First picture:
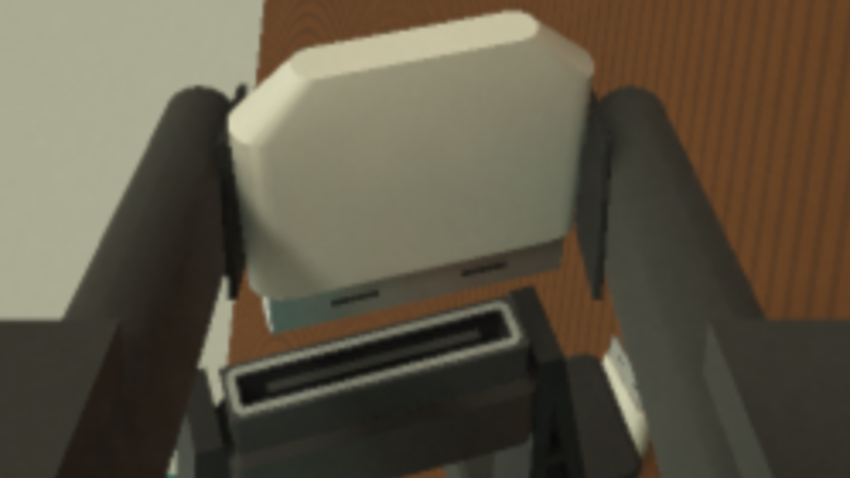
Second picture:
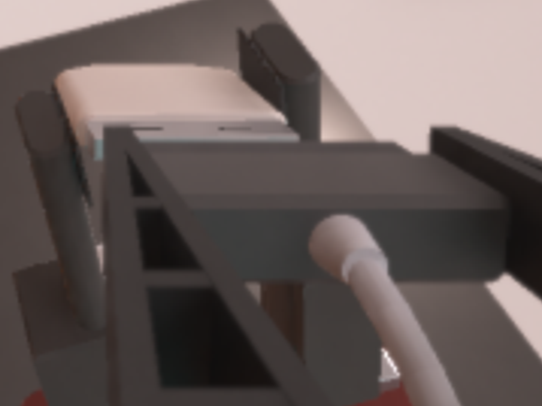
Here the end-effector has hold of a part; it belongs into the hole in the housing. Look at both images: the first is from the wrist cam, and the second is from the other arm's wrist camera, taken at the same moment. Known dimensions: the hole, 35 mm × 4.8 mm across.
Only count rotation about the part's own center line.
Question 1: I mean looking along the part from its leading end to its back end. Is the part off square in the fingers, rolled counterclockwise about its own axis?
no
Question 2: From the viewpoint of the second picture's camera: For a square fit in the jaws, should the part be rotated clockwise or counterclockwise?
counterclockwise
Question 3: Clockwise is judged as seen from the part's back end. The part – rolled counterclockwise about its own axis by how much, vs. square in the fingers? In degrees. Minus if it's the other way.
17
